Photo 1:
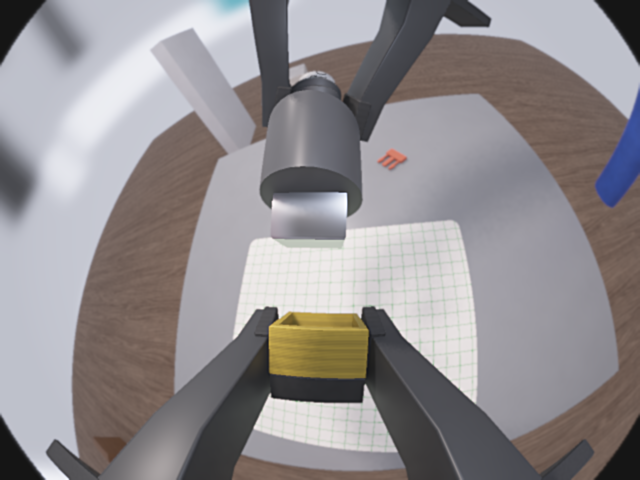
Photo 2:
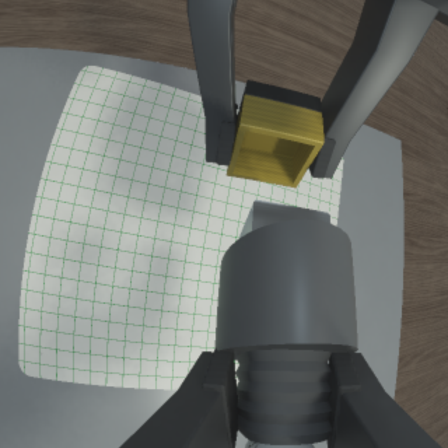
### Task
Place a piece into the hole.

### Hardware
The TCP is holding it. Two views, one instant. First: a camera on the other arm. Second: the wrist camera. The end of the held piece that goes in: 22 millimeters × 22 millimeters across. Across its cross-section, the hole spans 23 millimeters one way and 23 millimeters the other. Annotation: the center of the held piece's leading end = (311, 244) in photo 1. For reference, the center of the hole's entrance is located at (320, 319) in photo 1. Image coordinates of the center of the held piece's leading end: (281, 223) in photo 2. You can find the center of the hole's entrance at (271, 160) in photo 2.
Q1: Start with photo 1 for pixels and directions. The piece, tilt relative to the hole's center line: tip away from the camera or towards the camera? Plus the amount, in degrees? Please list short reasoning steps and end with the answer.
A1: If it were straight, the piece would be seen about 98° from end-on
It's seen about 98° from end-on
Its rear end leans 98 - 98 = 0°
So: 0°

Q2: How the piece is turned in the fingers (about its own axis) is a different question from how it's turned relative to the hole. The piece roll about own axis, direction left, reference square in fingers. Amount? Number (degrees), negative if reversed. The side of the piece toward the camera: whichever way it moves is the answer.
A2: 17

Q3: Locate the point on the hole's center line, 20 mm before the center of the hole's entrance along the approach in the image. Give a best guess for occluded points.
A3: (322, 259)

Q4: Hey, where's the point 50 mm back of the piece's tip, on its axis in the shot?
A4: (315, 121)

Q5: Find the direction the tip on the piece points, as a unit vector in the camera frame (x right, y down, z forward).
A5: [-0.03, 0.99, -0.15]

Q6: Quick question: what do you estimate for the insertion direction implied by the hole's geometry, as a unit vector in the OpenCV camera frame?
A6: [-0.02, 0.99, -0.15]

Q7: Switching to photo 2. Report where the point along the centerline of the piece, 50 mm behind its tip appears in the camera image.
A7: (279, 396)

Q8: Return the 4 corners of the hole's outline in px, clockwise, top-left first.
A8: (245, 130), (315, 146), (292, 184), (233, 173)

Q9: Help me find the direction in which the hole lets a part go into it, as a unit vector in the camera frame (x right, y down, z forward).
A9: [0.00, -0.92, 0.40]

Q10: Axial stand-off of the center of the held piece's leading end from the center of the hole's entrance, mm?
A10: 24.8 mm

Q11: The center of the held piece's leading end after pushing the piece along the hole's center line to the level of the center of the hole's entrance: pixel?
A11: (283, 160)

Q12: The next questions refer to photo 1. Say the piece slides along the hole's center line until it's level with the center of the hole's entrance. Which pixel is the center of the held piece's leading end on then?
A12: (309, 319)
